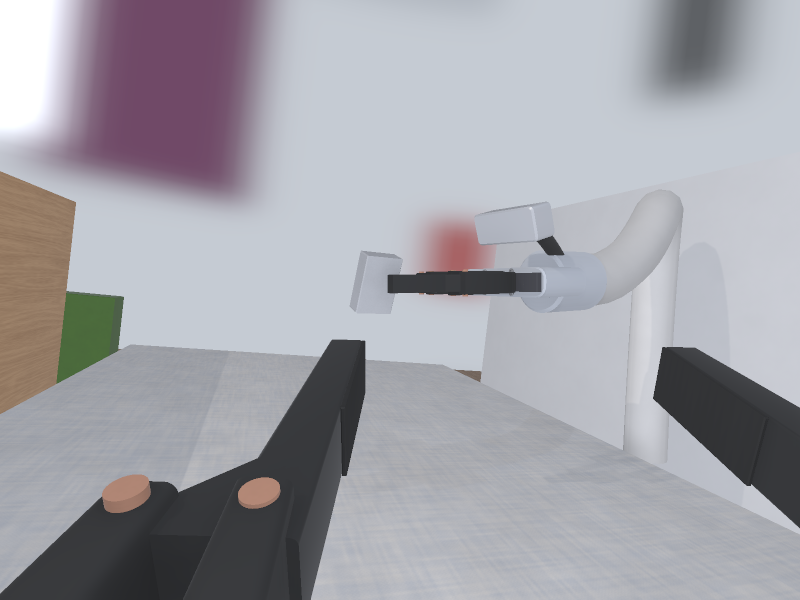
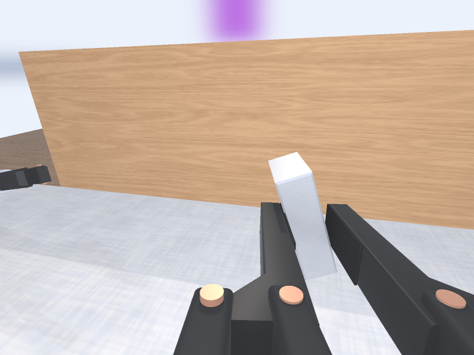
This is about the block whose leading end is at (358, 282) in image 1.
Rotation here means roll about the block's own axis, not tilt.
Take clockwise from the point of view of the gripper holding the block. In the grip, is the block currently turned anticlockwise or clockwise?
Anticlockwise
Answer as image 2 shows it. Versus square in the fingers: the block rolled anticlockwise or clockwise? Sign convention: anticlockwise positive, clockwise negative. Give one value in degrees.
19
